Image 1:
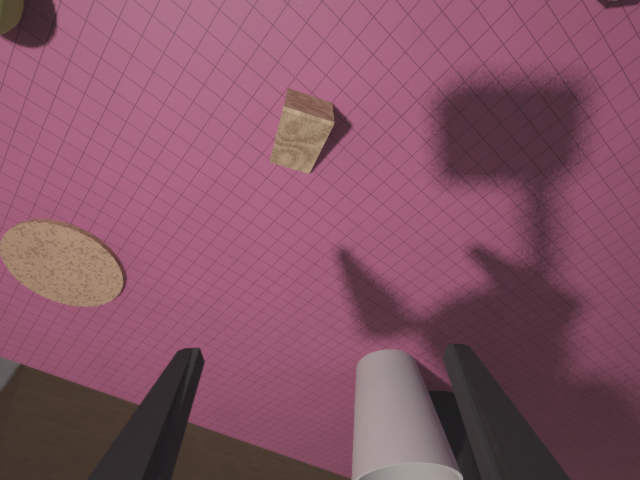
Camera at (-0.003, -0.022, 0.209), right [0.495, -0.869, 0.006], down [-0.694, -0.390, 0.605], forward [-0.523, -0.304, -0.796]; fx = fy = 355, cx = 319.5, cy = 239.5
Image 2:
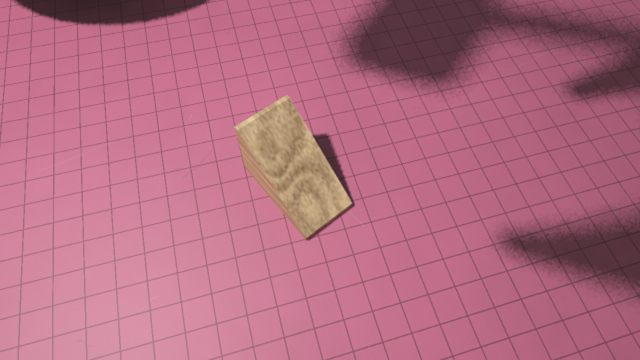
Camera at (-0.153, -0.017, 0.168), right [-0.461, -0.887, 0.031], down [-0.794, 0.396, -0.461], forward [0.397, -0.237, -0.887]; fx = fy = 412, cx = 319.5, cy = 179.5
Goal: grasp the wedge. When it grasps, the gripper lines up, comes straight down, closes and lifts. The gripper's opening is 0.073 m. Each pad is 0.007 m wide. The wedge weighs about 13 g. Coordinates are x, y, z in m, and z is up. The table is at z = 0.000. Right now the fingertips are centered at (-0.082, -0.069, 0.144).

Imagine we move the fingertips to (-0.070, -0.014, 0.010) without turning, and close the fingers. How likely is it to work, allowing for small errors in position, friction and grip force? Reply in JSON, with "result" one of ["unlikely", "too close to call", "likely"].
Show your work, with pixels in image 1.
Open fingertips: (176, 97) and (312, 94)
Their height above the table: 0.010 m
Way in: a finger hits the wedge at (312, 115).
Answer: {"result": "unlikely"}

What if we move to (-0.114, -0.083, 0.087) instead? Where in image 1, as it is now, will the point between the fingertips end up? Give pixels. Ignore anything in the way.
(314, 295)

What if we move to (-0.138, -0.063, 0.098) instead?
(254, 327)
